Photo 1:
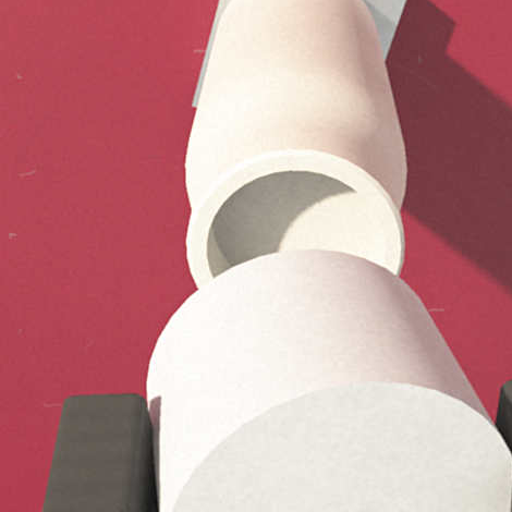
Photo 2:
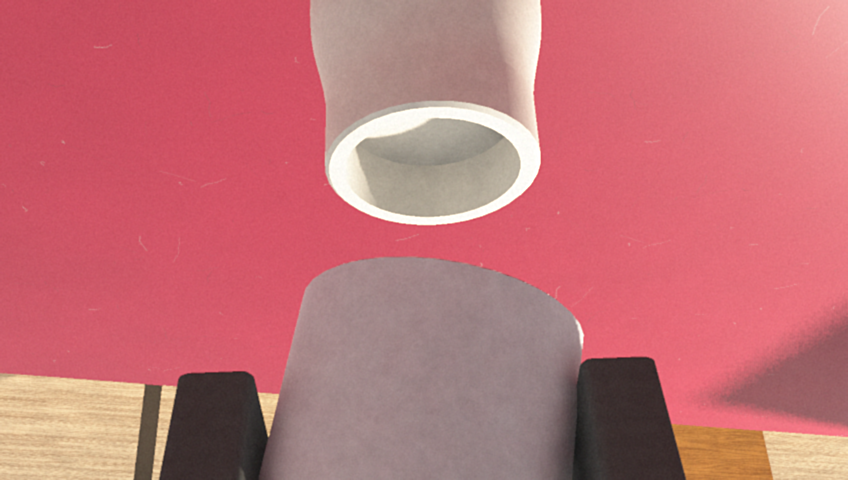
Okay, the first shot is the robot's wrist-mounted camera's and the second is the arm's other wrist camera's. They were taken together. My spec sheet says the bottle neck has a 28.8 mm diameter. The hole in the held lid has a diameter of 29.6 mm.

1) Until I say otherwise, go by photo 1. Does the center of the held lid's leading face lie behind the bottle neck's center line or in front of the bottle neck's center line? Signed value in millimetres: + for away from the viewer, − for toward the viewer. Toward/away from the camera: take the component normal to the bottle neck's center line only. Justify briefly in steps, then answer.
Photo 1: leading end at (296, 378), bottle neck at (296, 252)
Photo 2: leading end at (441, 324), bottle neck at (432, 171)
Let g be the gap along the axis, d the offset away from photo 1's camera, and s the offset to the right in photo 1
s ≈ 0.1 mm
In photo 1 it looks 14.3 mm out along the axis: 0.48 g + 0.88 d = 14.3
In photo 2 it looks 18.0 mm out along the axis: 0.83 g - 0.56 d - 0.04 s = 18.0
Solving: g = 23.9 mm, d = 3.2 mm
Final answer: 3.2

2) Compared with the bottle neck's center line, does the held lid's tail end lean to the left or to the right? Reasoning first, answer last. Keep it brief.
Leading end at (296, 378)
20 mm back along its center line: (335, 497)
If it were straight, that would be at (295, 502)
The difference has a component of 40.1 px to the right
At about 10.49 px/mm, that's 40.1 / 10.49 = 3.8 mm
Its tail end leans asin(3.8 / 20) = 11° that way, so its leading end points to the left
Final answer: right

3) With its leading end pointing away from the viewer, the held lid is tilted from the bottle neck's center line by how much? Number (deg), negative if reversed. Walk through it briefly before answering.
If it were straight, the held lid would be seen about 36° from end-on
It's seen about 36° from end-on
Its tail end leans 36 - 36 = 0°
Final answer: 0
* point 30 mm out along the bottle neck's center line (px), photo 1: (295, 388)
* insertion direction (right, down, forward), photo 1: [-0.03, -0.48, 0.88]
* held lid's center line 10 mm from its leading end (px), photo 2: (428, 404)
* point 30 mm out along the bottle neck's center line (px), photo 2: (443, 382)
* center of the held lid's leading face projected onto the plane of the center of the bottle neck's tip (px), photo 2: (433, 157)
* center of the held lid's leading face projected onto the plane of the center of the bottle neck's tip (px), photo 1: (296, 273)

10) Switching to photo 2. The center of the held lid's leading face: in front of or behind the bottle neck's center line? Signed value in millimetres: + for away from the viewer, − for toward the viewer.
-3.2

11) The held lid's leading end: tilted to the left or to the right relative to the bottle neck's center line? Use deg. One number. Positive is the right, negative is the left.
11

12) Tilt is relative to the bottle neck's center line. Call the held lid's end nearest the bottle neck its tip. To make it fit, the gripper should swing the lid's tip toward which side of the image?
Left
